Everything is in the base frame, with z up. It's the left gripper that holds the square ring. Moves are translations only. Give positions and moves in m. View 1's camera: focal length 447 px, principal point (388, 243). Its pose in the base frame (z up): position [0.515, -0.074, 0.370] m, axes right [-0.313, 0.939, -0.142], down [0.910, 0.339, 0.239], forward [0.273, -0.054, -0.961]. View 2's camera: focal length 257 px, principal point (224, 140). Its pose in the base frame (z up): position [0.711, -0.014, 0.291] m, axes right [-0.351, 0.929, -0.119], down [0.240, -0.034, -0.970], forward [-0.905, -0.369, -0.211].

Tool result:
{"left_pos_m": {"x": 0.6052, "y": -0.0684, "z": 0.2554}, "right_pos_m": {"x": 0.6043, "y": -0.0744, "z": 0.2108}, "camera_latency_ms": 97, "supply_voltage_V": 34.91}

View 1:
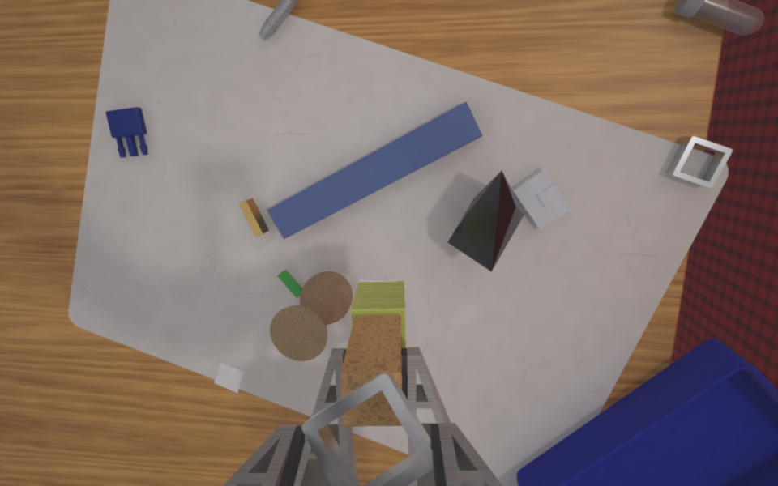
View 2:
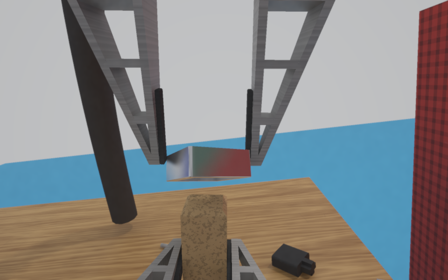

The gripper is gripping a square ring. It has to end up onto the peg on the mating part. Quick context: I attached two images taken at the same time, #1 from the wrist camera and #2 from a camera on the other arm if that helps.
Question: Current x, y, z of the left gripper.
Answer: {"x": 0.6052, "y": -0.0684, "z": 0.2554}
